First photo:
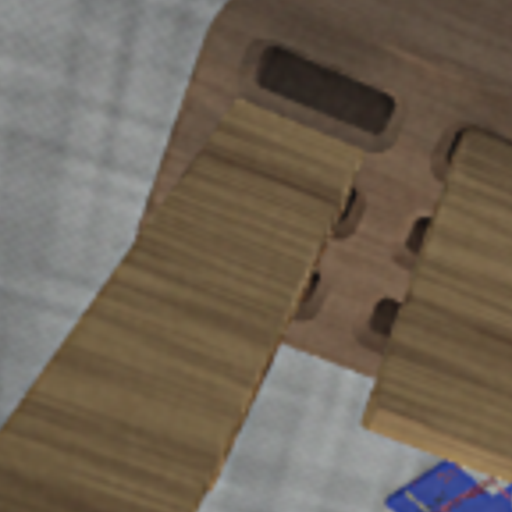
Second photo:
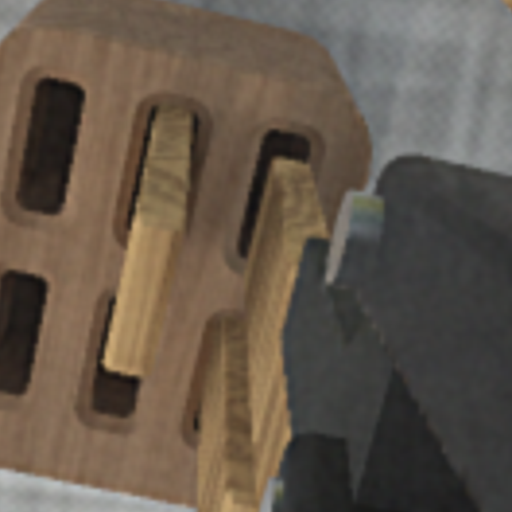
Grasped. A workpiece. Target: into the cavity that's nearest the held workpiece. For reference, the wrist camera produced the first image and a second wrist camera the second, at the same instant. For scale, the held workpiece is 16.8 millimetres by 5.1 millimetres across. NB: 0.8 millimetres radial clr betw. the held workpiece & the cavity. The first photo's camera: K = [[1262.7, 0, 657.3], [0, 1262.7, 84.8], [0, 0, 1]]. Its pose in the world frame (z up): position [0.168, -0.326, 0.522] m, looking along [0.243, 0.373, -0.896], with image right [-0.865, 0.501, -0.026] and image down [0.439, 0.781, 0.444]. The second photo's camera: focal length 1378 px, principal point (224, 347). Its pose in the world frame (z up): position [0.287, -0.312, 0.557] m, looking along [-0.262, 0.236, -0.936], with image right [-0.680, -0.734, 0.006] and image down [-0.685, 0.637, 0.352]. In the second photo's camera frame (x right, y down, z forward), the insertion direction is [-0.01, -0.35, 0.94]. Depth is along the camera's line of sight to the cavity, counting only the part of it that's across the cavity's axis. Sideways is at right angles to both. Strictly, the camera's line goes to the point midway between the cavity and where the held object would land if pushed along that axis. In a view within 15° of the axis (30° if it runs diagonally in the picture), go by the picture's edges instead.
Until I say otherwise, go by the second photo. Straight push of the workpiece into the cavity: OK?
Yes. It's lined up and straight, so guide it straight in.
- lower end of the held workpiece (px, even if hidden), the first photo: (297, 137)
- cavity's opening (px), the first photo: (321, 97)
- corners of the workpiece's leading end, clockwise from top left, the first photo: (243, 102), (359, 150), (350, 171), (235, 123)
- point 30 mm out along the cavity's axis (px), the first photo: (249, 220)
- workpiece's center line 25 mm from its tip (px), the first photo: (230, 251)
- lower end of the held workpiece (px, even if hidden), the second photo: (276, 222)
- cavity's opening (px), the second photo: (273, 201)
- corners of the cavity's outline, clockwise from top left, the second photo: (265, 129), (314, 140), (281, 271), (233, 260)
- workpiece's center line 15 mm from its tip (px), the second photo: (281, 256)
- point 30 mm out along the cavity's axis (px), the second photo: (283, 268)
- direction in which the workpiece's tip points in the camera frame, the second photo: [-0.01, -0.35, 0.94]
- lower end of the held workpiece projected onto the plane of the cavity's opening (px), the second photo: (273, 200)
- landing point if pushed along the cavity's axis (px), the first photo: (320, 97)
